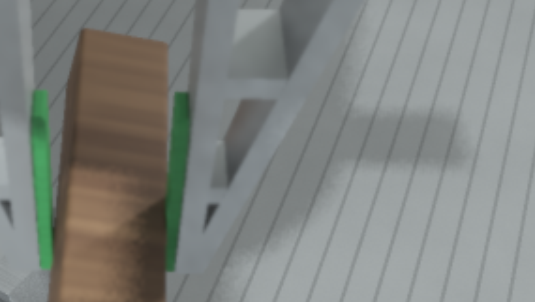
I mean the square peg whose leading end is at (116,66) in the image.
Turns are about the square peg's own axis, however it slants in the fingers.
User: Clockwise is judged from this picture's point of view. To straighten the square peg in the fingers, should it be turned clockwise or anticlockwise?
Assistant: anticlockwise
